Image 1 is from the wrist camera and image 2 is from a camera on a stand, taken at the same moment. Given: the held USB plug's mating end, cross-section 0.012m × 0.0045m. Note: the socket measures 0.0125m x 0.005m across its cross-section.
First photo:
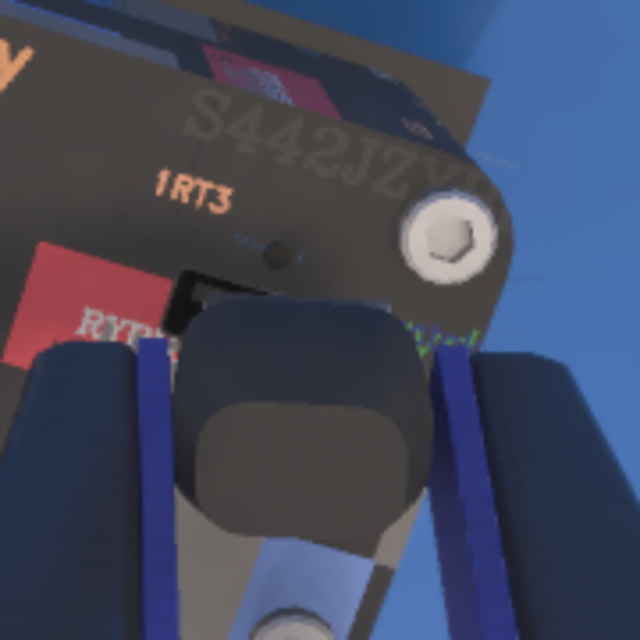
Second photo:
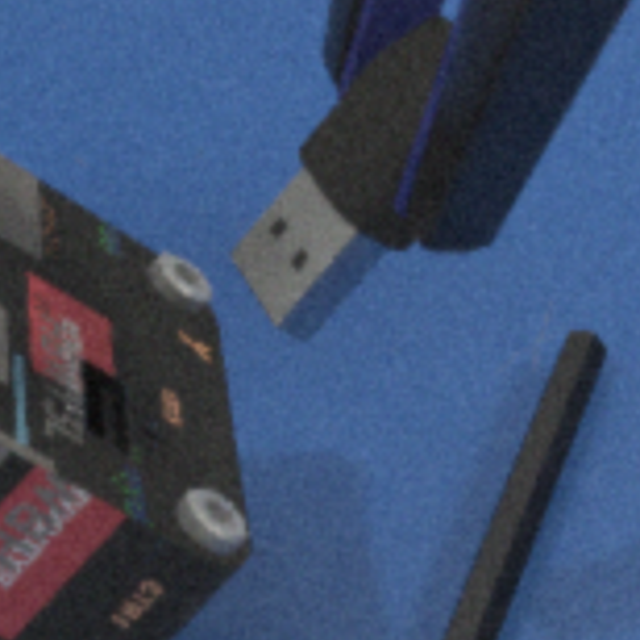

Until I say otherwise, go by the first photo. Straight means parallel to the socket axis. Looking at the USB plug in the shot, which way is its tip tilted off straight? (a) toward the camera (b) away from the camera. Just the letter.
b
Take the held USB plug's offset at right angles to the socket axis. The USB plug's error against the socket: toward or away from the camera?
Toward
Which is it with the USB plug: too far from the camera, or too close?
Too close to the camera, 4.0 mm.
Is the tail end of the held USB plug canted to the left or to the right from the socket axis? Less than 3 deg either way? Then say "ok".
left
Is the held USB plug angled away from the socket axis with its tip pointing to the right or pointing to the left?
right
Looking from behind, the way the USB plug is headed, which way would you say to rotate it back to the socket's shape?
Clockwise.
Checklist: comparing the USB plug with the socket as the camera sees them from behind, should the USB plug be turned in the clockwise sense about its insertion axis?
Yes
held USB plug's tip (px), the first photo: (295,329)
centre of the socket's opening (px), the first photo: (253,323)
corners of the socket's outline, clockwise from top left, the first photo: (182,267), (345,316), (322,379), (160,330)
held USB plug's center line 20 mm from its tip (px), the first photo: (298,415)
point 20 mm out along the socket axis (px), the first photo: (280,408)
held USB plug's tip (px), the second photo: (267,299)
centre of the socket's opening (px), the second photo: (105,407)
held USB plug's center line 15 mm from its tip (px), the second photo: (370,178)
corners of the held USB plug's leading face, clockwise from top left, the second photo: (227,254), (261,272), (308,344), (273,326)
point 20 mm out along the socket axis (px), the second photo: (243,257)
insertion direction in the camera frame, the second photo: [-0.69, 0.69, 0.20]
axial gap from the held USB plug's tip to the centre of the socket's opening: 17.7 mm
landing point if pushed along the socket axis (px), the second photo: (147,429)
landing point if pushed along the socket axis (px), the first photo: (269,261)
